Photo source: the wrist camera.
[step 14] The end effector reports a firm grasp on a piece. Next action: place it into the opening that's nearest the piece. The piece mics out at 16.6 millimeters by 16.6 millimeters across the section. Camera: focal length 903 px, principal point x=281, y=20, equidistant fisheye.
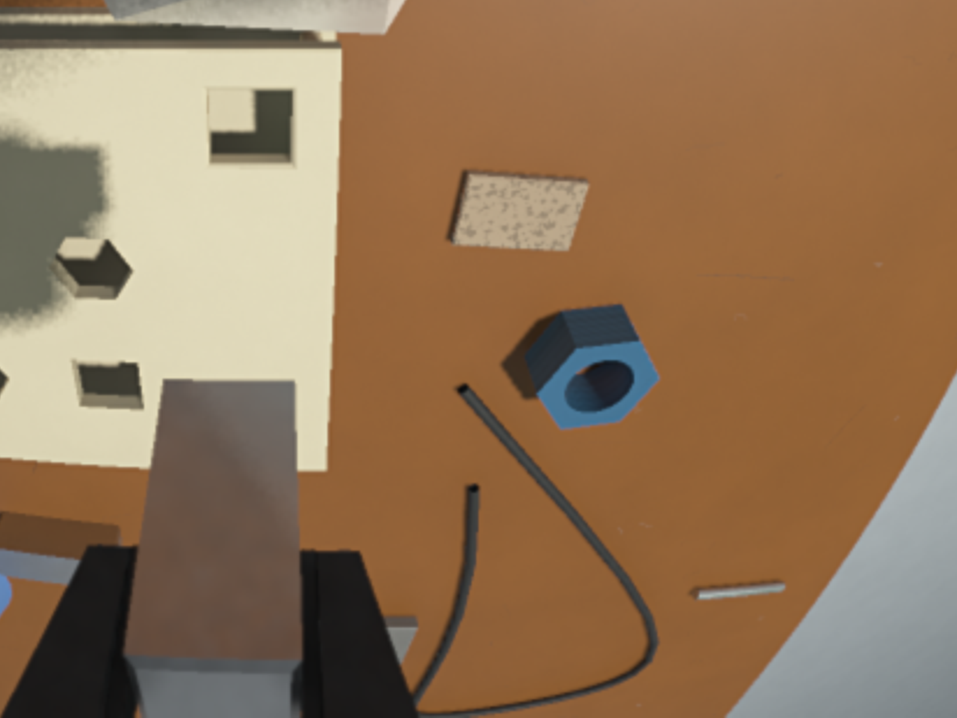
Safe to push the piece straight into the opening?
Yes. It's lined up and straight, so push it straight in.
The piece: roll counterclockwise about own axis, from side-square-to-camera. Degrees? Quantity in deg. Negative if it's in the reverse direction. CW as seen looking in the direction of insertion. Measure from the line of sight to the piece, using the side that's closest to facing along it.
4
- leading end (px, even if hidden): x=231, y=419
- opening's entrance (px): x=249, y=129
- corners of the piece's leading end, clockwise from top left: x=172, y=379, x=287, y=380, x=286, y=455, x=180, y=454
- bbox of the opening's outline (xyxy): [206, 90, 292, 165]
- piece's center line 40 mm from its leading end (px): x=217, y=684
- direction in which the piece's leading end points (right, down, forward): [0.00, -0.35, 0.94]
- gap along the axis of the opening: 82.7 mm
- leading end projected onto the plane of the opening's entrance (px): x=249, y=130
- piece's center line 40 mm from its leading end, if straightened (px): x=216, y=684
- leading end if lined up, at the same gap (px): x=231, y=417
